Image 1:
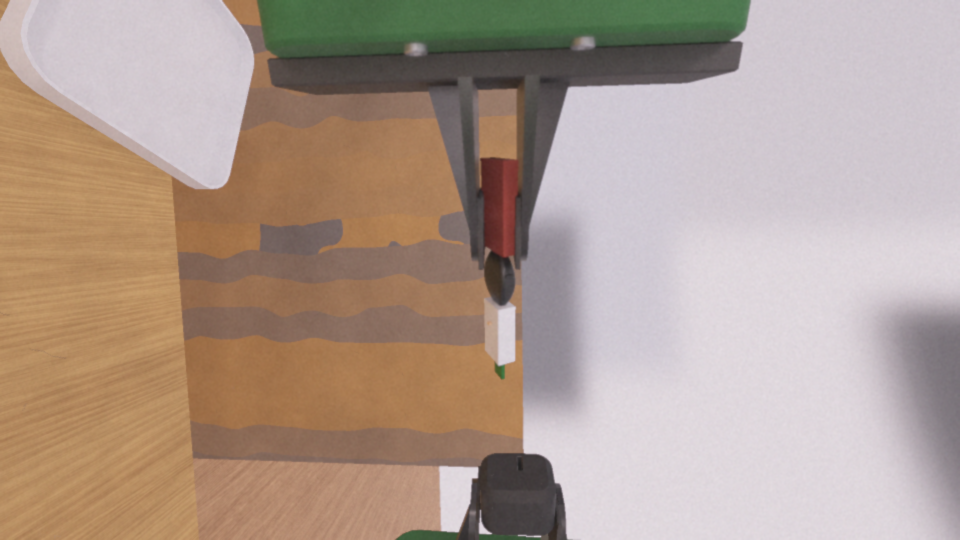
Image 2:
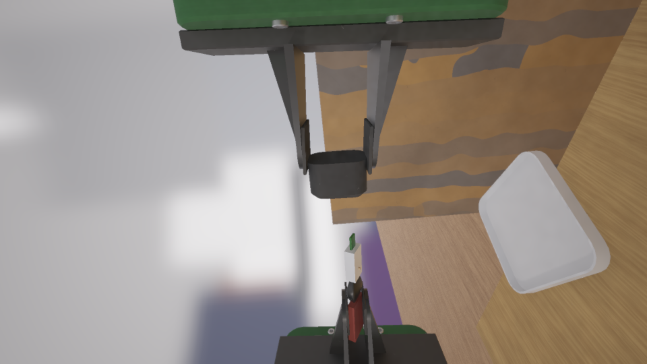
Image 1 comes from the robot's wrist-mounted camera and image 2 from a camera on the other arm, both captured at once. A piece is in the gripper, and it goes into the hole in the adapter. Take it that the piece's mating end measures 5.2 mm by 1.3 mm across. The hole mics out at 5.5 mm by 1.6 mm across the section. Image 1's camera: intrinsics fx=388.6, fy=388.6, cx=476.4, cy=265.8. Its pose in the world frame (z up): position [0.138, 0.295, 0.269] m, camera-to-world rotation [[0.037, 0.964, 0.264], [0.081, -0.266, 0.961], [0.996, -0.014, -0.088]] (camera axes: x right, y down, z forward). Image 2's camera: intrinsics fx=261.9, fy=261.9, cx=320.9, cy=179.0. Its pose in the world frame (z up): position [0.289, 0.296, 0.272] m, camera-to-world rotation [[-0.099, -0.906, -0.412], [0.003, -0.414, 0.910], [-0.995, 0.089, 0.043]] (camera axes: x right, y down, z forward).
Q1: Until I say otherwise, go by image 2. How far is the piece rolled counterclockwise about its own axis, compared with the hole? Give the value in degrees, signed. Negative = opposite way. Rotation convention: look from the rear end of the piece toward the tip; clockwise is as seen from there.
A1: +26
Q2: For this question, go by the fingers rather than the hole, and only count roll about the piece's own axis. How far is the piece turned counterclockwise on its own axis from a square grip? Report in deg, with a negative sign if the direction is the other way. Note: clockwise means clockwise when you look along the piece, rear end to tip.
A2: +26
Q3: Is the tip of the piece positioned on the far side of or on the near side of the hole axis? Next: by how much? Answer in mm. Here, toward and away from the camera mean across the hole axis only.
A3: 6.8 mm to the far side
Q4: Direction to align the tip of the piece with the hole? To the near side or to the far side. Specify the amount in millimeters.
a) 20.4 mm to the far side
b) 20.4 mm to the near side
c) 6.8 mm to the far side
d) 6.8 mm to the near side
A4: d
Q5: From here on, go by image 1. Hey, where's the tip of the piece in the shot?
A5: (499,375)
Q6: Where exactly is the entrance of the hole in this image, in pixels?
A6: (519,462)
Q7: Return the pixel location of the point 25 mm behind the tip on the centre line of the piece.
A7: (499,304)
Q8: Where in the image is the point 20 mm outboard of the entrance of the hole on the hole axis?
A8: (520,413)
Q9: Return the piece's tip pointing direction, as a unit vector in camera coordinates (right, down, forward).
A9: [0.02, 0.94, 0.33]
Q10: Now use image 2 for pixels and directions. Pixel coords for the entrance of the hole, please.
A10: (336,188)
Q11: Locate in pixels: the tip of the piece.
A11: (352,235)
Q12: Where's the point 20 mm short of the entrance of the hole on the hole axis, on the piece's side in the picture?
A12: (338,227)
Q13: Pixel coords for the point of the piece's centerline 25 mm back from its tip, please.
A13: (353,274)
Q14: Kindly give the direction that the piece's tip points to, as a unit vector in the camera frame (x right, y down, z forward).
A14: [-0.08, -0.93, -0.35]
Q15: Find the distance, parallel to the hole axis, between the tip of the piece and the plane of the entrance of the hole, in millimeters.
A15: 29.4 mm
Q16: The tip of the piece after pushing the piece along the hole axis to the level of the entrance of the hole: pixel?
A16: (349,182)
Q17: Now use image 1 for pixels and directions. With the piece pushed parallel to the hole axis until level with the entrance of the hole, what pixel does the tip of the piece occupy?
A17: (500,447)
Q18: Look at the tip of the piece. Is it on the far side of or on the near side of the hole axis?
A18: Far side
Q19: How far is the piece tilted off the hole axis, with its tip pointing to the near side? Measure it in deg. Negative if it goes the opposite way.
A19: 0
